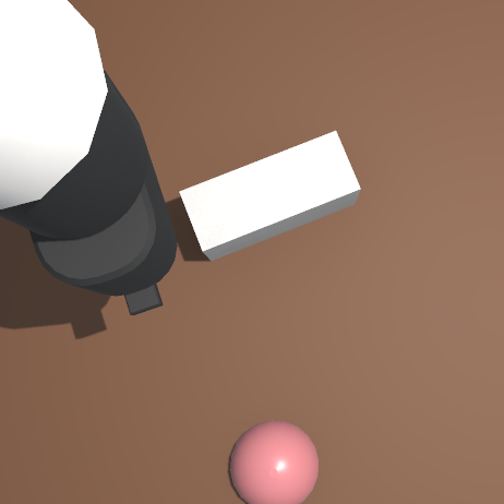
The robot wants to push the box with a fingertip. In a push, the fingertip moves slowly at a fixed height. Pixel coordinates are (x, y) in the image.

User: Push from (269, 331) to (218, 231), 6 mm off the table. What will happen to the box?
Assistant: It slides, and turns clockwise by about 25° (seen from above).
